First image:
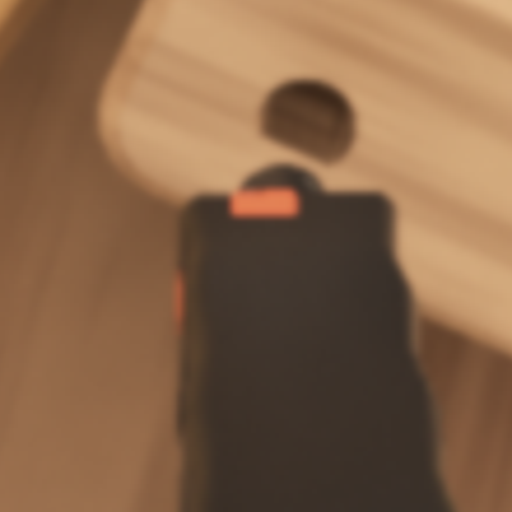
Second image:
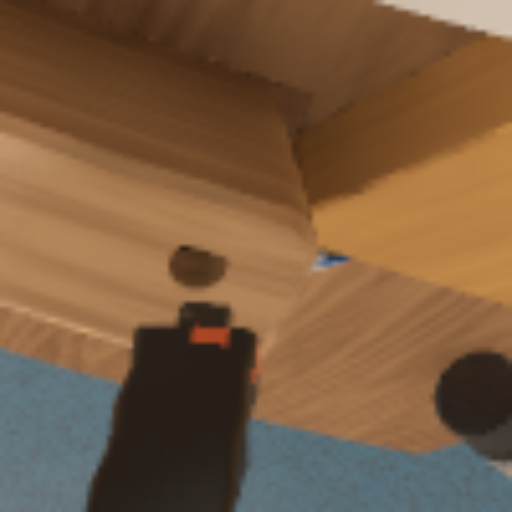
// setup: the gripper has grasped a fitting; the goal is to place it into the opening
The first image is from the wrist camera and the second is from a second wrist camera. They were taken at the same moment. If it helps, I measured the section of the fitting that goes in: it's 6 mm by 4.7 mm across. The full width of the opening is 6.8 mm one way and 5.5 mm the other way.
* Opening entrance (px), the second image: [198, 265]
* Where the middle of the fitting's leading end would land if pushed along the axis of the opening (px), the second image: [199, 262]
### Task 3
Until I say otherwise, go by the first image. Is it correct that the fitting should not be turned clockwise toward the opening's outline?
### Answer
No
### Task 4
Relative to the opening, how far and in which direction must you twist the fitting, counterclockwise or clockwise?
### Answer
Twist it 23° clockwise.
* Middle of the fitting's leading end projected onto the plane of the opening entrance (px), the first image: [304, 129]
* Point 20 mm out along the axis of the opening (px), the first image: [265, 257]
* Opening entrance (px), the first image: [306, 125]
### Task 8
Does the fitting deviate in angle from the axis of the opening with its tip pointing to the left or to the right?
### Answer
Left
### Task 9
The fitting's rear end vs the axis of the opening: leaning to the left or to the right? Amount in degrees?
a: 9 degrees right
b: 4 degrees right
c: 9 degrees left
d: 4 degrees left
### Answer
a
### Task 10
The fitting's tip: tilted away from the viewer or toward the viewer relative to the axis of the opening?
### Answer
Away
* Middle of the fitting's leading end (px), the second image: [206, 315]
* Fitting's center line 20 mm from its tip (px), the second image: [183, 422]
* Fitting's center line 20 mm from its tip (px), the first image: [296, 348]
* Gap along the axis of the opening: 12.2 mm
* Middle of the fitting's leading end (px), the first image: [280, 206]
